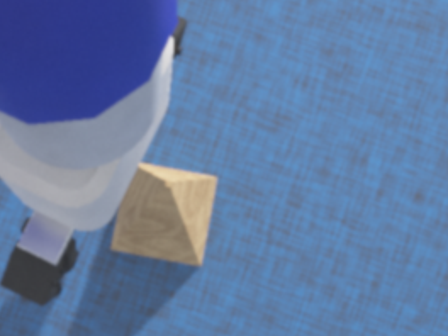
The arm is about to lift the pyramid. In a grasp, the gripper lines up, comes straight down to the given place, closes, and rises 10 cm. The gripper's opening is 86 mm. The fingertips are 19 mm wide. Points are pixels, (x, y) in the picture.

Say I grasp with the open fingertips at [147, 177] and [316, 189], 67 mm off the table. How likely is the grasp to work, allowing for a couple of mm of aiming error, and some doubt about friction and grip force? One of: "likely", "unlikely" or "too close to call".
too close to call
